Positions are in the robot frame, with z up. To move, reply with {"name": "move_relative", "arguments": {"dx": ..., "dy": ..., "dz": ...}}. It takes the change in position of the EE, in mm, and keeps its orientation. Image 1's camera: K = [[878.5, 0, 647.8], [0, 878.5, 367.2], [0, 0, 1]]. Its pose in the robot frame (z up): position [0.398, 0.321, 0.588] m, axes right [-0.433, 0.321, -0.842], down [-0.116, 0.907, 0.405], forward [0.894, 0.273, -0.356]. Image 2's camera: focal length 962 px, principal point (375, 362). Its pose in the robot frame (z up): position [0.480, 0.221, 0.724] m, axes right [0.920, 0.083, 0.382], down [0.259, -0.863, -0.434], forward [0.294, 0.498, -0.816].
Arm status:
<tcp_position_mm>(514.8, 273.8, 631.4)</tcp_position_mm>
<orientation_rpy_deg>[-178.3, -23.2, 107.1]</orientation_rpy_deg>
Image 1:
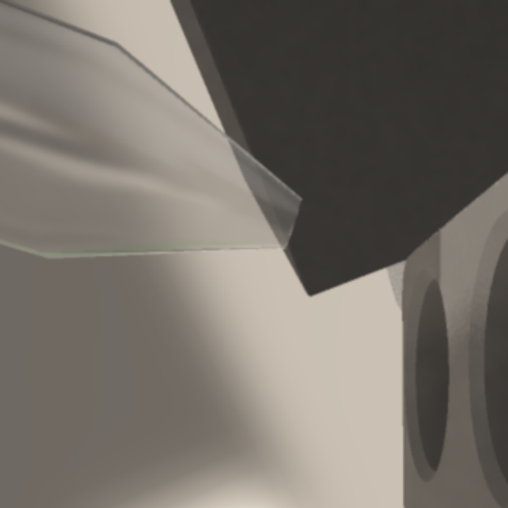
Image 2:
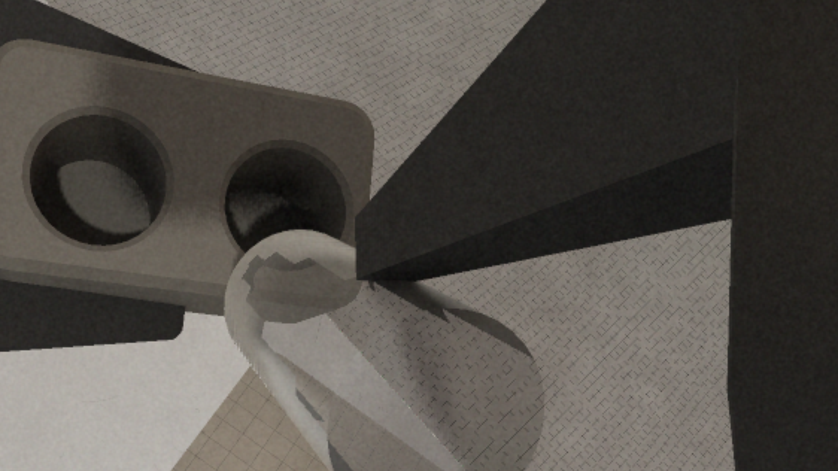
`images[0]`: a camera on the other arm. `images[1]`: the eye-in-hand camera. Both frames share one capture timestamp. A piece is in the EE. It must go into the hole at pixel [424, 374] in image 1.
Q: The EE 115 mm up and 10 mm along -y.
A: {"name": "move_relative", "arguments": {"dx": 0.0, "dy": -10.0, "dz": 115.0}}

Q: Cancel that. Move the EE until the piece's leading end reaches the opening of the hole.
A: {"name": "move_relative", "arguments": {"dx": 2.7, "dy": 23.3, "dz": -7.3}}
